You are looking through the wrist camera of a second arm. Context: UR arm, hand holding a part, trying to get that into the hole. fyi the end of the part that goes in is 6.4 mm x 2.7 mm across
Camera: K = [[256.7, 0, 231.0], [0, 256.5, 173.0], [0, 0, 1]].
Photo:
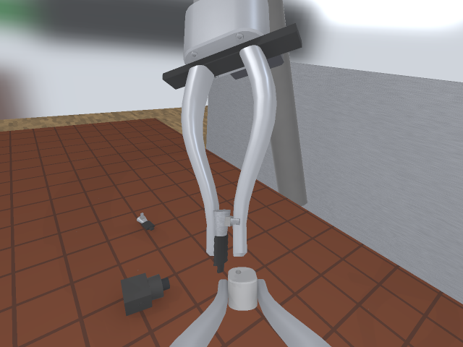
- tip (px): (220, 271)
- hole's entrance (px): (238, 272)
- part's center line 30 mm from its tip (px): (221, 218)
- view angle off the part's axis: 71°
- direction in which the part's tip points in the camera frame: [-0.02, 1.00, -0.04]
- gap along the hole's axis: 7.3 mm
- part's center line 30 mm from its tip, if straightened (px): (220, 219)
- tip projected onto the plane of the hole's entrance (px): (220, 284)

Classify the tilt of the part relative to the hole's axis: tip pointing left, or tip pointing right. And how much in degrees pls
left, 2°

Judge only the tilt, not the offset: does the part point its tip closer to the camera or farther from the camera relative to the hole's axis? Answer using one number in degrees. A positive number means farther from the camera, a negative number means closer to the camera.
-2

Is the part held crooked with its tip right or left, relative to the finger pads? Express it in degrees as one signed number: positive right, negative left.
-7

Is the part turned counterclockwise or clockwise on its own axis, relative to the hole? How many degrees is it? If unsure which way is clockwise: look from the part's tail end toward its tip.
Unclear from this view: somewhere between 48° clockwise and 6° clockwise. I'd look again from closer, or from another side.

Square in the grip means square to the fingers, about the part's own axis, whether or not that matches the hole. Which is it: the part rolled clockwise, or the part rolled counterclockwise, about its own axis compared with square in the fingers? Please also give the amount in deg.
Can't tell exactly from this view: somewhere between 5° clockwise and 37° counterclockwise. I'd look again from closer, or from another side.

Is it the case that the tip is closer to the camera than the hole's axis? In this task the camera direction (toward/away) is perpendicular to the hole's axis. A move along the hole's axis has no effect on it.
yes

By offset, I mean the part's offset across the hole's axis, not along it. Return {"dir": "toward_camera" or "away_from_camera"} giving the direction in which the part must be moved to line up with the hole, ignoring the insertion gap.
{"dir": "away_from_camera"}

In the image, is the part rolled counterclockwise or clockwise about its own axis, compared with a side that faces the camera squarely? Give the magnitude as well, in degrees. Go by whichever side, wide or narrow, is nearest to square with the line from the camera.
Unclear from this view: somewhere between 38° clockwise and 4° counterclockwise. A closer look or another angle would help.
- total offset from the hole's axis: 21.5 mm
